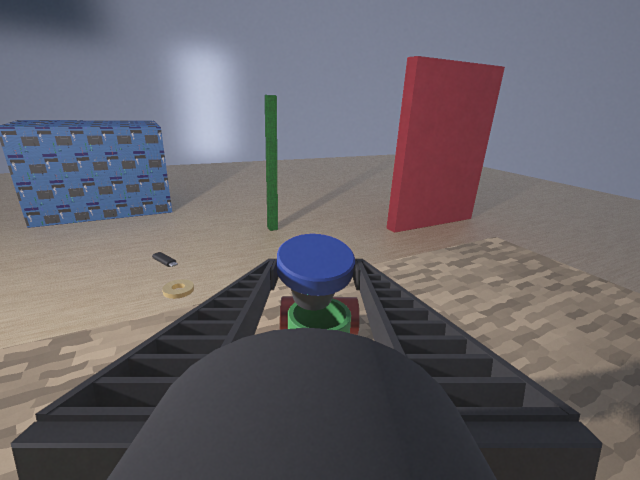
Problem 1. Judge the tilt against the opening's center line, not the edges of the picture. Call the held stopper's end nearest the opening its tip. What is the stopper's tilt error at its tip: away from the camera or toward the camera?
The tip is off by 11° away from the camera.

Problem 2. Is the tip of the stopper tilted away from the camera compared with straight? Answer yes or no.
yes

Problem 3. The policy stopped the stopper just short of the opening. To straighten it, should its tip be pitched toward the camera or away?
Its tip should be pitched toward the camera.

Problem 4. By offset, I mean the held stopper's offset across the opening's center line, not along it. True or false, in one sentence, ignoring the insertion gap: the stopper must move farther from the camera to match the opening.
False, it must not move farther from the camera.

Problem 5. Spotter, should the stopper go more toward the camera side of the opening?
Yes

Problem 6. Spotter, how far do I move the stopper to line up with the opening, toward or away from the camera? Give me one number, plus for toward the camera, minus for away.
+6 mm

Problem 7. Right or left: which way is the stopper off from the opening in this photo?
It's off to the left.

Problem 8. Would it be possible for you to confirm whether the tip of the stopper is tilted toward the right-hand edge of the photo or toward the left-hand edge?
It is tilted toward the left-hand edge.
